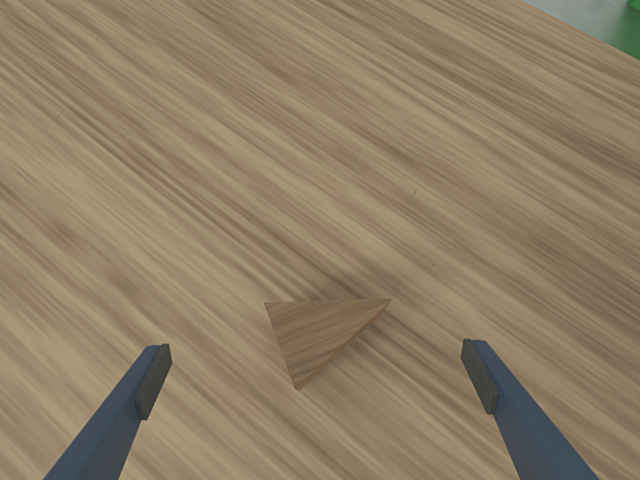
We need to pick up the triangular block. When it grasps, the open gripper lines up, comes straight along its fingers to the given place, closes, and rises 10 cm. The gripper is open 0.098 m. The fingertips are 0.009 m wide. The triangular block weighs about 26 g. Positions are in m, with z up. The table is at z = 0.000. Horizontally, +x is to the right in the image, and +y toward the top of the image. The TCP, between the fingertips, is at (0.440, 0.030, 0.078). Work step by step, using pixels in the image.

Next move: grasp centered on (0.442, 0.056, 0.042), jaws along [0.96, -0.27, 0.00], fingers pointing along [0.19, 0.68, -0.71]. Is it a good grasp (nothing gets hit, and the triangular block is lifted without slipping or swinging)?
Open fingertips: (216, 268) and (432, 328)
Their height above the table: 0.042 m
Way in: clear.
The fingers overlap it by 0.004 m from their tips.
They meet a corner or a slope.
That's too steep for friction to hold.
Answer: No
